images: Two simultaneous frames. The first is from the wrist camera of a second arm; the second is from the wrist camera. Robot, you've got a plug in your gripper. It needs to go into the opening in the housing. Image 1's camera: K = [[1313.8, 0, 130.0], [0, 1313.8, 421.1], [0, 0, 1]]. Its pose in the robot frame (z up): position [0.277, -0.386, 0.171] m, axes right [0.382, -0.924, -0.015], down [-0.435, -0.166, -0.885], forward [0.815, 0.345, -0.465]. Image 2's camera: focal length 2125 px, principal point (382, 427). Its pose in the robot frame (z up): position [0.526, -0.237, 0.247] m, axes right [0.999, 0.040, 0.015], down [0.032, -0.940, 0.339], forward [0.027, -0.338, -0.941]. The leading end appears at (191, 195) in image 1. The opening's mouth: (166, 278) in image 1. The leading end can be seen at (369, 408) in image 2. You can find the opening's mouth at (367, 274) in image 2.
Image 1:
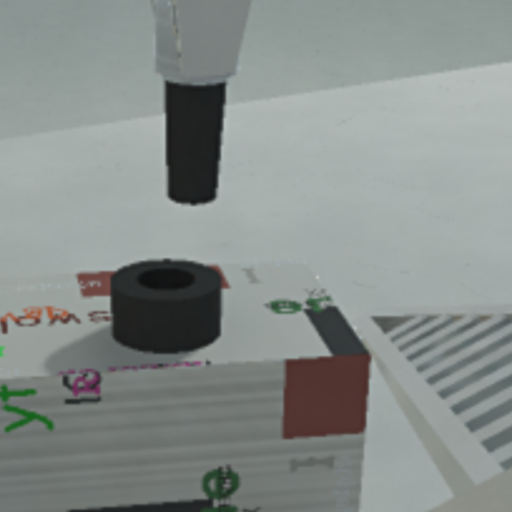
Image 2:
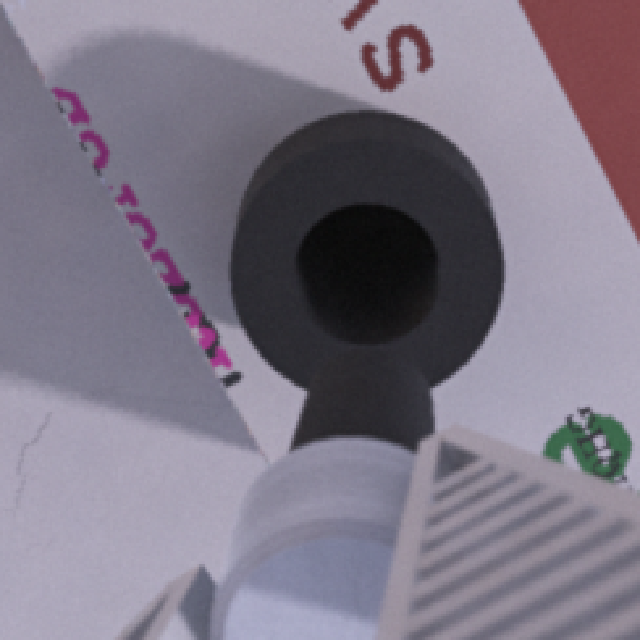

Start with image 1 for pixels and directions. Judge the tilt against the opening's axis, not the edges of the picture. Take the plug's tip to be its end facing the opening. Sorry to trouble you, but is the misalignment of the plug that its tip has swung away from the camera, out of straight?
Yes
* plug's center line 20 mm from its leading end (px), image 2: (357, 510)
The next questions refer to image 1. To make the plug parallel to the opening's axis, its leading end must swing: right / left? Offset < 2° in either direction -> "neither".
neither
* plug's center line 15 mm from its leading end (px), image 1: (194, 126)
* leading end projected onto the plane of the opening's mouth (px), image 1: (191, 282)
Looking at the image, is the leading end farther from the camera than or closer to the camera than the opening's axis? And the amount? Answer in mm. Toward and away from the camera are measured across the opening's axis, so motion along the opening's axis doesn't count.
2 mm closer
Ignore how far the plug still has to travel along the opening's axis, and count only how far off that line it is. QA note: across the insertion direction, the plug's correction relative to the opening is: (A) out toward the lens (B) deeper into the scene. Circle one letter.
B
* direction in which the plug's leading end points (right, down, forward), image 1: [-0.01, 0.85, 0.52]
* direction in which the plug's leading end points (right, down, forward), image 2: [0.04, -0.38, 0.93]
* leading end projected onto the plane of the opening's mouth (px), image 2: (367, 337)
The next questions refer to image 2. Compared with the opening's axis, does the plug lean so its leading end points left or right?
right
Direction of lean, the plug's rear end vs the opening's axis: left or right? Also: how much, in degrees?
3° left
